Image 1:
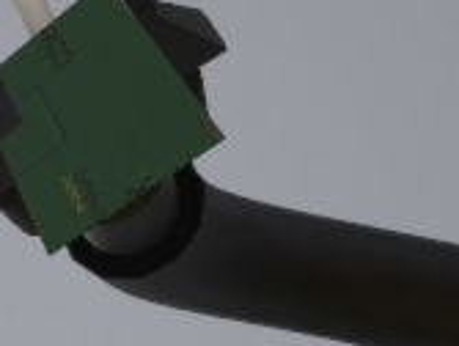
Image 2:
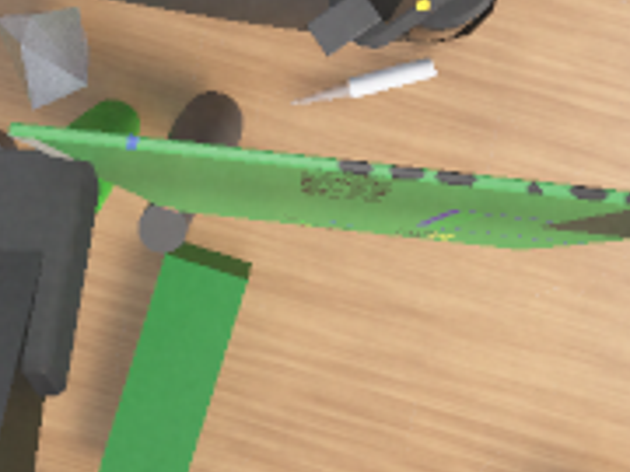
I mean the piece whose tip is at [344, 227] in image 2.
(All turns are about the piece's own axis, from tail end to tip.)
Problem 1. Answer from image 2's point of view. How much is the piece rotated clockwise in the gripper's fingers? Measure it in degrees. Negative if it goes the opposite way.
+6
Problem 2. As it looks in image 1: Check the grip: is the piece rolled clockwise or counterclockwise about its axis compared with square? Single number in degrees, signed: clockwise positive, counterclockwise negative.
-6
